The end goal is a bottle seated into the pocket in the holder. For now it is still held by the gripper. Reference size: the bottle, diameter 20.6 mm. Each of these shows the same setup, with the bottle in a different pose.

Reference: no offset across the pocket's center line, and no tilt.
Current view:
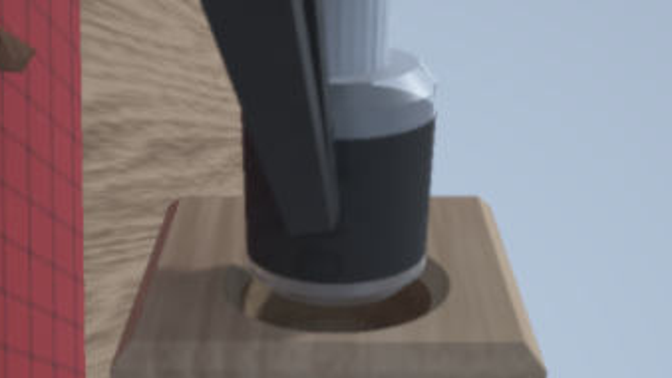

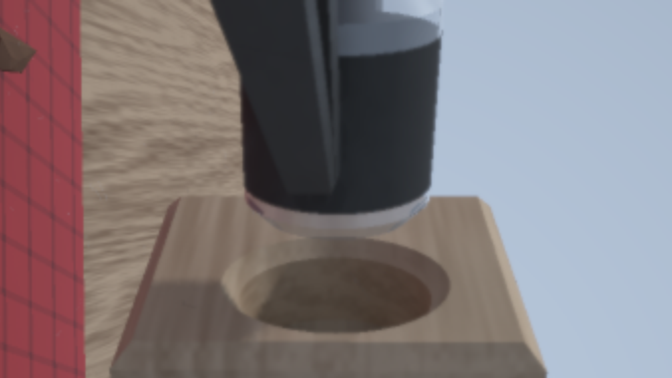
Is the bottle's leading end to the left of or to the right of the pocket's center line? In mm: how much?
0.0 mm
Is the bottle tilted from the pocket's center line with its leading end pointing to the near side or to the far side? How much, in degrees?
0°
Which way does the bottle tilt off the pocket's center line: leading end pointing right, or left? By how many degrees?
0°
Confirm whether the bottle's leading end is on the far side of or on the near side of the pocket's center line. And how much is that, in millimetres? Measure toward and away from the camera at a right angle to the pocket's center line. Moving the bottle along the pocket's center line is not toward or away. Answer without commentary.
0.0 mm

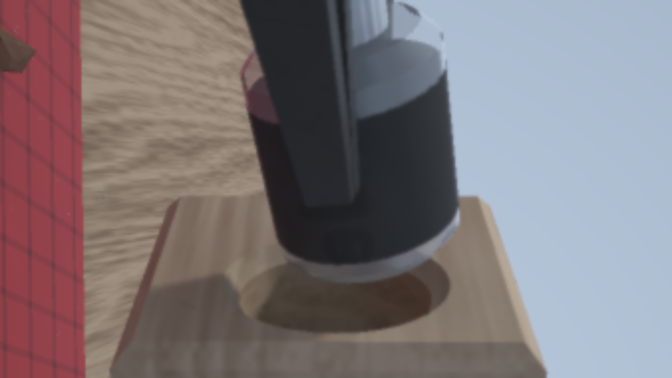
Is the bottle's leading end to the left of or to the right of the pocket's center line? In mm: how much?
Right, 3.9 mm
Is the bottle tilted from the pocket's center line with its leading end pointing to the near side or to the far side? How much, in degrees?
Far side, 7°
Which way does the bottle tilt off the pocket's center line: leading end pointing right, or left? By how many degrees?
Right, 10°

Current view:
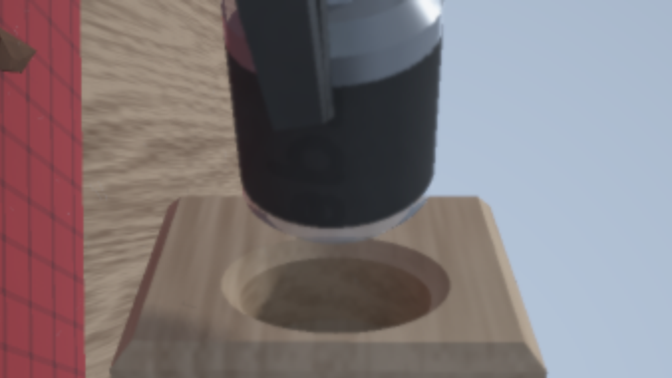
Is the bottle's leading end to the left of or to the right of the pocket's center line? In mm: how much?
Right, 0.1 mm
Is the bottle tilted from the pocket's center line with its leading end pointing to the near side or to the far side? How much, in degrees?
Far side, 16°
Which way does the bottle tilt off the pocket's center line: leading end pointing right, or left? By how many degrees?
Right, 2°
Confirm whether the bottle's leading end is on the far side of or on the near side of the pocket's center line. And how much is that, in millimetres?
Near side, 2.2 mm
